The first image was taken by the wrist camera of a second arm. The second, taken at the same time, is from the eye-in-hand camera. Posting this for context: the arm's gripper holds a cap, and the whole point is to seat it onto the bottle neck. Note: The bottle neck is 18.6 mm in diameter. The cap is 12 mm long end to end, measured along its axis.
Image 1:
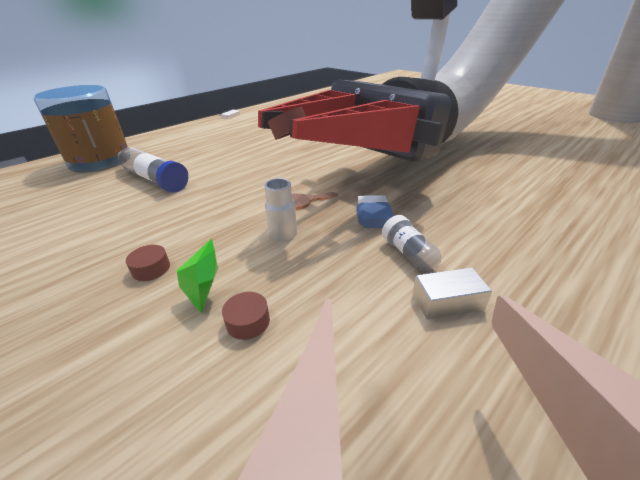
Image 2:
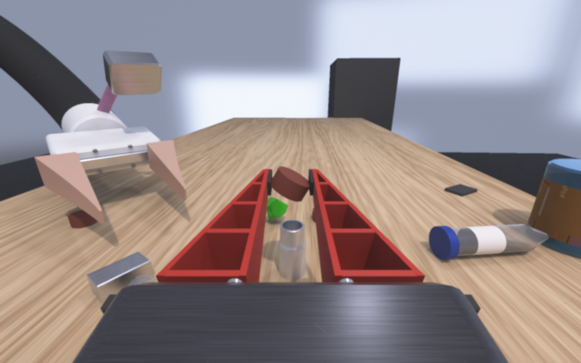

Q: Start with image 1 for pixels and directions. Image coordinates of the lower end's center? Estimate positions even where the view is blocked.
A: (292, 132)

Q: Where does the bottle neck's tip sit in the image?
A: (277, 183)

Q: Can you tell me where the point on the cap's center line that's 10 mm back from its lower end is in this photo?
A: (286, 117)

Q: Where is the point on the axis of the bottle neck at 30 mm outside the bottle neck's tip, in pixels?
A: (272, 141)

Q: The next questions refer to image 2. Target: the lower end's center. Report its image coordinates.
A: (286, 191)

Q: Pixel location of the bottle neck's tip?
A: (292, 225)

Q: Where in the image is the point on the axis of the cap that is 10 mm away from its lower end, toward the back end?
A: (293, 178)

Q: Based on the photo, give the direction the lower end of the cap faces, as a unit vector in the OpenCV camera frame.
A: [-0.49, 0.83, 0.29]

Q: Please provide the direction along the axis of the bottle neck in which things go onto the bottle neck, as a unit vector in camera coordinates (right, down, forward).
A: [0.00, 0.94, 0.33]

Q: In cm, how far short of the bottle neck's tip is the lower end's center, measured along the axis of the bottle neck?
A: 3.29 cm

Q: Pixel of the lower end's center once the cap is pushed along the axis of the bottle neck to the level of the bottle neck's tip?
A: (286, 234)

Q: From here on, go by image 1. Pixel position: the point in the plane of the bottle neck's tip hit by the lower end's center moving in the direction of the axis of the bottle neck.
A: (295, 178)

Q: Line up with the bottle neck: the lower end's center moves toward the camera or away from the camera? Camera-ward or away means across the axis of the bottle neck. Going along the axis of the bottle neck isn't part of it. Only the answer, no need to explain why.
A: Toward

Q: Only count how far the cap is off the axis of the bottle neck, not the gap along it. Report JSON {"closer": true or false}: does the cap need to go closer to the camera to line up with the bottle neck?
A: {"closer": true}

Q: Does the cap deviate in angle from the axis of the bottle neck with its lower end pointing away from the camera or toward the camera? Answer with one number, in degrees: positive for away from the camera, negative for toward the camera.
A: -23

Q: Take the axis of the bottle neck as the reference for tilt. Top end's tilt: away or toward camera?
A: away

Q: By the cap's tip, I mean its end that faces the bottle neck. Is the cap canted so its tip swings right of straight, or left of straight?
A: Right

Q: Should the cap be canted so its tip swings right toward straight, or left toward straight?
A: Left

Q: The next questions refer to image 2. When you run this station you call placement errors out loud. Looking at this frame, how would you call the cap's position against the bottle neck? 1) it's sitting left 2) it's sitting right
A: 1

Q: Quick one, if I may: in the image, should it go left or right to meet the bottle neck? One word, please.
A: right
